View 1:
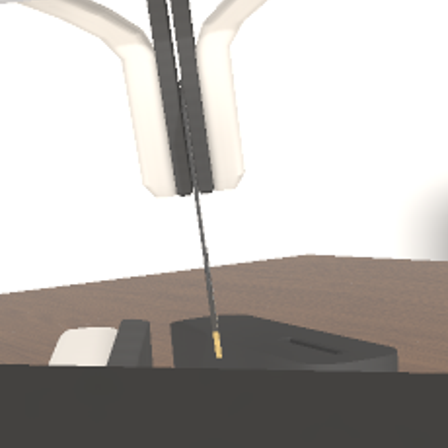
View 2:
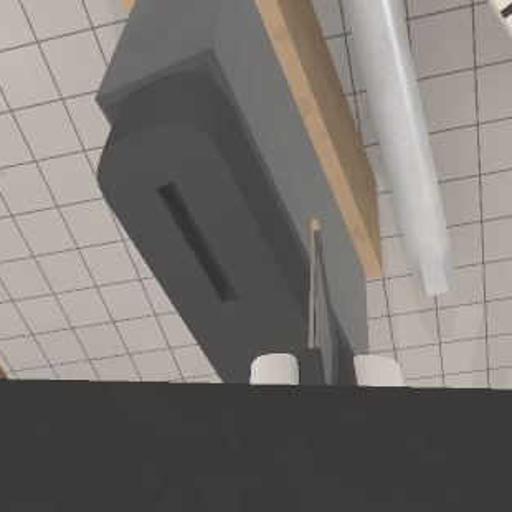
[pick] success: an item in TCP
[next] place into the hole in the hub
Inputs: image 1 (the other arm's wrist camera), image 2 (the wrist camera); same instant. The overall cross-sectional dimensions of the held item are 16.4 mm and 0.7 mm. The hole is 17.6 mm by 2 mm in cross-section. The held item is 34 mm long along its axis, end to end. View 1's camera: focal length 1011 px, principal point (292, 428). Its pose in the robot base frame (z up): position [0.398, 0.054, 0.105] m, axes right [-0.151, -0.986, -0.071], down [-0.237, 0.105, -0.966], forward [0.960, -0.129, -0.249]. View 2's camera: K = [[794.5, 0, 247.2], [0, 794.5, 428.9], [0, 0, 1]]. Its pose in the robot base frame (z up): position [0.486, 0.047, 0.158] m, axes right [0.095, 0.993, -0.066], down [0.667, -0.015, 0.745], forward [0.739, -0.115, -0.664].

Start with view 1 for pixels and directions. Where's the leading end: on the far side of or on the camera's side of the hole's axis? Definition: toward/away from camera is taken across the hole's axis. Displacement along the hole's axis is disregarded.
far side

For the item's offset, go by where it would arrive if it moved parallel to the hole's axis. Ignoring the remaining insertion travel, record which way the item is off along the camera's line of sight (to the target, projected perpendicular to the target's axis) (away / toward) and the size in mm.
Away, 2.9 mm
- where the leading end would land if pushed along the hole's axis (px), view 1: (217, 348)
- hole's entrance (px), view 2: (199, 248)
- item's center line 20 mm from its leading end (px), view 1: (197, 201)
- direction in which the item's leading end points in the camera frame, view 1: [0.09, 0.84, 0.53]
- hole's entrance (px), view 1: (311, 345)

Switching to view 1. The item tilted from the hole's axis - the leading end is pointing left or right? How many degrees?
2° right

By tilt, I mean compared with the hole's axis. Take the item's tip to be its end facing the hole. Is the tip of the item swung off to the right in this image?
Yes.

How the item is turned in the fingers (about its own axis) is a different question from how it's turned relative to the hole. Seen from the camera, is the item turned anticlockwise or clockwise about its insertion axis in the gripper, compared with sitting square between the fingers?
Anticlockwise

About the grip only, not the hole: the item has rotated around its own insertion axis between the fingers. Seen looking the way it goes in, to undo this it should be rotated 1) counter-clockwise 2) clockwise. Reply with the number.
2
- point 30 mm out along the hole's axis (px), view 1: (297, 130)

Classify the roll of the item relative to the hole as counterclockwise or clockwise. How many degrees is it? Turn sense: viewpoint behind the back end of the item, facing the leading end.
22° clockwise

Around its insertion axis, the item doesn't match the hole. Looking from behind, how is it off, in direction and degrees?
Clockwise by 22°
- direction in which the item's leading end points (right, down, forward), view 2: [0.03, -0.51, 0.86]

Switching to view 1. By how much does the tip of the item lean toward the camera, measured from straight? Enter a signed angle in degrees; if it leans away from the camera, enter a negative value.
-17°

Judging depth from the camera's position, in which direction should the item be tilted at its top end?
Away from the camera's position
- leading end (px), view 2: (313, 287)
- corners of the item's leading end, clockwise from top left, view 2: (311, 219), (317, 219), (315, 350), (309, 350)
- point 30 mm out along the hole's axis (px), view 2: (165, 437)
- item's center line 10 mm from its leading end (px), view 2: (317, 320)
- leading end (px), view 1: (216, 331)
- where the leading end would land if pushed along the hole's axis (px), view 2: (313, 274)

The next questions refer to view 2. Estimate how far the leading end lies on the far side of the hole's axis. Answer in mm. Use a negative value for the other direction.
2.2

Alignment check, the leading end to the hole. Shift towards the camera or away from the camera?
towards

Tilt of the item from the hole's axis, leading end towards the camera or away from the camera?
away
